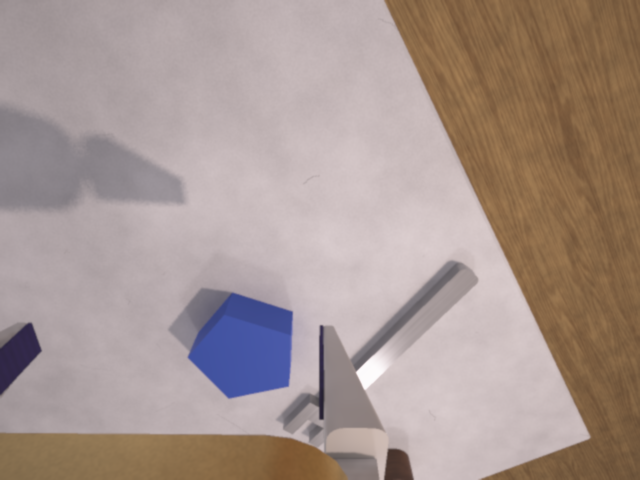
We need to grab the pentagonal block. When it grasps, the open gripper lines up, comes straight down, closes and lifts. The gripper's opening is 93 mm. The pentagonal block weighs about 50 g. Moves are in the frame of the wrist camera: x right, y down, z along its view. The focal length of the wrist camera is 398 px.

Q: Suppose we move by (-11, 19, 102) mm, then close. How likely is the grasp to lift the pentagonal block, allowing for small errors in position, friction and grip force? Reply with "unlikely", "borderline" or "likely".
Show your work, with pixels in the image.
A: Open fingertips: (143, 325) and (301, 327)
Their height above the table: 9 mm
Way in: clear.
The fingers overlap it by 14 mm from their tips.
Width at the pads: 50 mm
Once gripped, the pads press on it about 20° from head-on.
Weight: about 50 g
Center of mass: (247, 346), 13 mm horizontally from the middle of where it's gripped
The pads can hold that.
Answer: likely

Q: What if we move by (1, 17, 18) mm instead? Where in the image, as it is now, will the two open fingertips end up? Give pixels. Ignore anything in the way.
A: (74, 371) and (321, 373)

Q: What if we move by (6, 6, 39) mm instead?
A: (117, 328) and (333, 330)

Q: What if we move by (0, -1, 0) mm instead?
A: (37, 333) and (319, 336)
